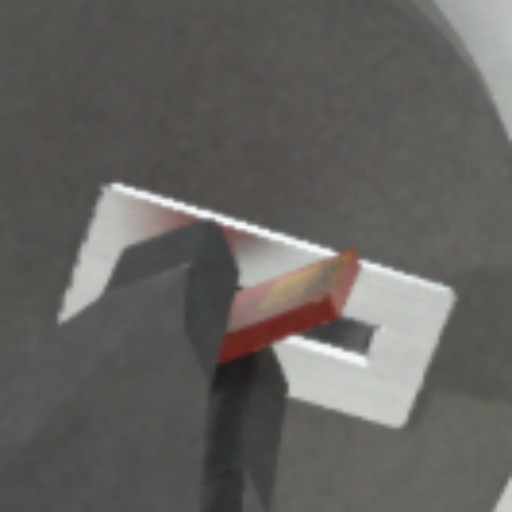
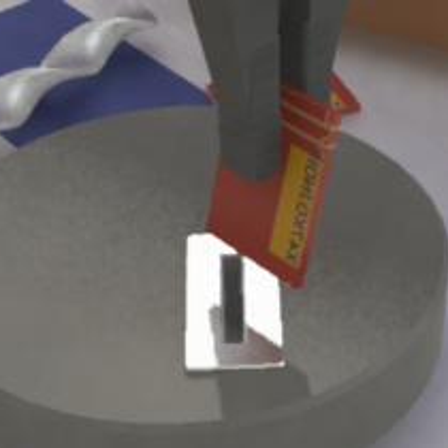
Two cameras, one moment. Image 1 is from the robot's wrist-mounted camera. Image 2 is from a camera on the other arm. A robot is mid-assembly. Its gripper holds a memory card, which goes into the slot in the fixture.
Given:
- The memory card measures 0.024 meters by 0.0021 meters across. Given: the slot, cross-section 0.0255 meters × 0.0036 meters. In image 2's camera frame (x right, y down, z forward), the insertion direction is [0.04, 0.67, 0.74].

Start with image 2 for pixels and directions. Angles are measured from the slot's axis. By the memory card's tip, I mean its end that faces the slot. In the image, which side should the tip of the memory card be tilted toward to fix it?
Right
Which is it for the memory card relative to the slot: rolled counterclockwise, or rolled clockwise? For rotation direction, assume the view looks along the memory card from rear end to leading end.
counterclockwise
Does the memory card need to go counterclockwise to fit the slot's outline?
No
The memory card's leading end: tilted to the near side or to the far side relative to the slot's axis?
near side
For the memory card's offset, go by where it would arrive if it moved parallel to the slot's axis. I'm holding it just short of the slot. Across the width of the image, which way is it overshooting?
To the right.
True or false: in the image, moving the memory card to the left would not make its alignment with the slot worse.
True
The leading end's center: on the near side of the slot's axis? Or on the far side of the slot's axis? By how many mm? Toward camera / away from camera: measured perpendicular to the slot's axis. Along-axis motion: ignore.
2.1 mm to the far side
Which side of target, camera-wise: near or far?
Far.
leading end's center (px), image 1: [247, 298]
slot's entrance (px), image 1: [257, 310]
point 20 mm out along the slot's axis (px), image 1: [251, 399]
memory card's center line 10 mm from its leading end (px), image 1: [234, 314]
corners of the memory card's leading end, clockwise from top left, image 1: [134, 330], [354, 247], [361, 266], [141, 349]
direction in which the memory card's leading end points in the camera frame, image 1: [0.03, 0.02, 1.00]
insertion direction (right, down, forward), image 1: [-0.06, -0.24, 0.97]
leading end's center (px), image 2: [252, 259]
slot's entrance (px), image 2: [232, 296]
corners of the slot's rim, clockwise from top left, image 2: [222, 254], [241, 253], [244, 340], [223, 341]
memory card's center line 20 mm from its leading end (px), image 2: [273, 154]
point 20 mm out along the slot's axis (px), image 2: [228, 203]
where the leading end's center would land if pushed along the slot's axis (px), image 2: [253, 287]
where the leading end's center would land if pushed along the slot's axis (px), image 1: [249, 273]
